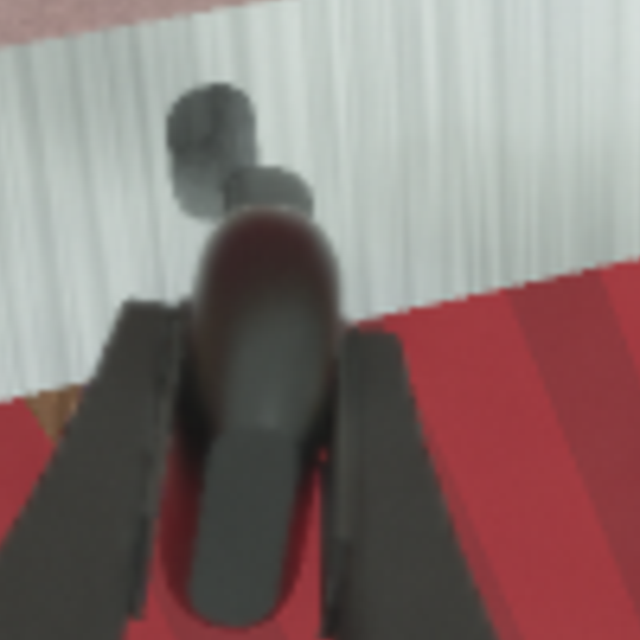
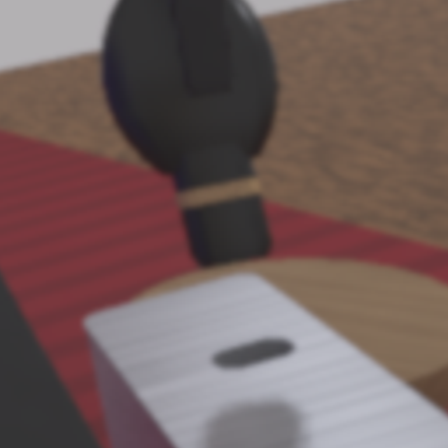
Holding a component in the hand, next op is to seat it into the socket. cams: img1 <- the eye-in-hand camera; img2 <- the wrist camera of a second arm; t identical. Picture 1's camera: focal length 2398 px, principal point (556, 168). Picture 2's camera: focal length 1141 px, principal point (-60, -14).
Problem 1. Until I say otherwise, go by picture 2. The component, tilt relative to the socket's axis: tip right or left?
right
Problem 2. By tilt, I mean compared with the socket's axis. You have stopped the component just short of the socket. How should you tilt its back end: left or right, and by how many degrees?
Right, 2°
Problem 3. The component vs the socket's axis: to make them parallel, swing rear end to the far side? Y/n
no
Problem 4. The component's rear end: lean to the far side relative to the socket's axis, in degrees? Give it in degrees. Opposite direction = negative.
18
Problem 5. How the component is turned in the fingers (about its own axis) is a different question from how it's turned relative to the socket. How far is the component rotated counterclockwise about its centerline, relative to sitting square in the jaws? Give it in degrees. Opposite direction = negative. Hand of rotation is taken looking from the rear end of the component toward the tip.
0
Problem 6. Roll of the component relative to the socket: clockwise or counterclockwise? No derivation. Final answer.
clockwise
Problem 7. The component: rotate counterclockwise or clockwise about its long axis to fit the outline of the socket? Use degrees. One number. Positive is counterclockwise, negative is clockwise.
12
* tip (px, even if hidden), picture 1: (261, 226)
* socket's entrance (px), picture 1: (213, 153)
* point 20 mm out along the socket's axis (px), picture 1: (274, 247)
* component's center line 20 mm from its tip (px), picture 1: (255, 332)
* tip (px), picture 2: (235, 263)
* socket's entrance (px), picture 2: (253, 353)
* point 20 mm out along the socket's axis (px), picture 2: (229, 239)
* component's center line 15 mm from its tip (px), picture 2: (213, 173)
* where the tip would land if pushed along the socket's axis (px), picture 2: (253, 353)
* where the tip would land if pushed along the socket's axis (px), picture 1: (213, 152)
